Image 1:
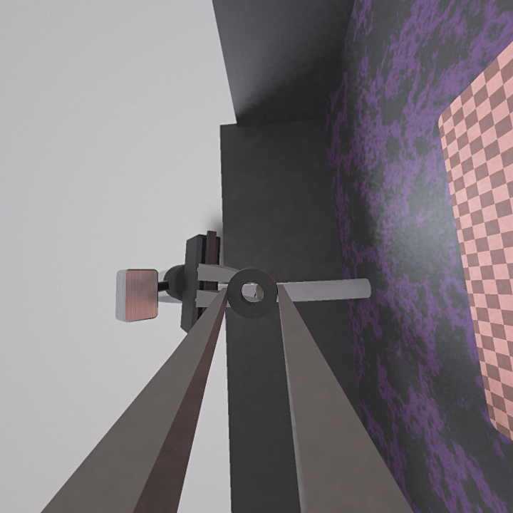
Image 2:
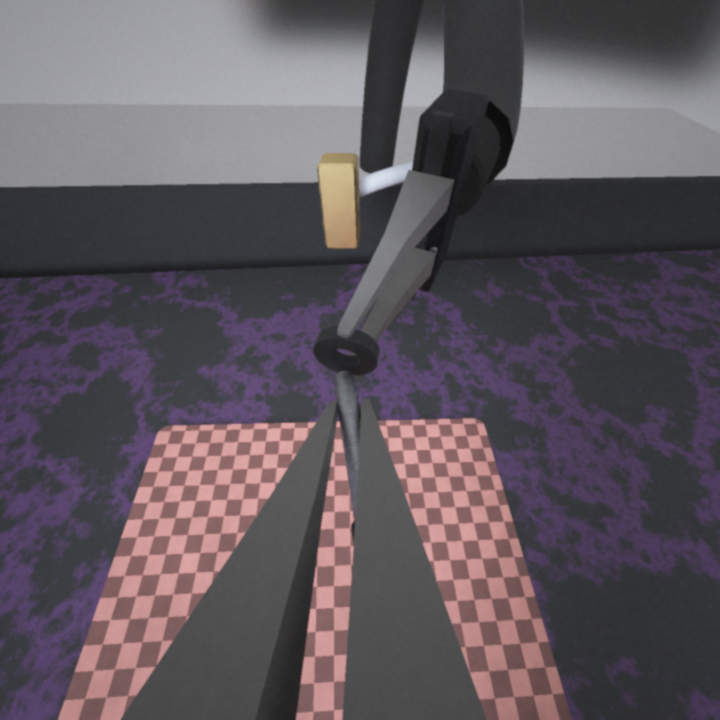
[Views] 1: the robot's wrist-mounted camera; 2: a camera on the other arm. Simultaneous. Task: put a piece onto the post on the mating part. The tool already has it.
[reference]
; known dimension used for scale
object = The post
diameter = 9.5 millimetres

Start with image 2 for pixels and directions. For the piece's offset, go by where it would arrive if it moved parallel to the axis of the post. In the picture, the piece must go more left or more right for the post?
More left
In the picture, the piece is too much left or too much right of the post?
Too much right
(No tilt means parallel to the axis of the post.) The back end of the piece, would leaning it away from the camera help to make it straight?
Yes
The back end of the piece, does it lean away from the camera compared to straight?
No
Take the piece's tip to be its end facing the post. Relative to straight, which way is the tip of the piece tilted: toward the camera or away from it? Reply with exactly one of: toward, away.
away
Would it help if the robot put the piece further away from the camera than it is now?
Yes
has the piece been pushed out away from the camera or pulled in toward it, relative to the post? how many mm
pulled in toward the camera, 6.3 mm
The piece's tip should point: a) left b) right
b
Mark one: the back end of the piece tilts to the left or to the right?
right
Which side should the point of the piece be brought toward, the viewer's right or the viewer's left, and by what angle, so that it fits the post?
The viewer's right, 22°
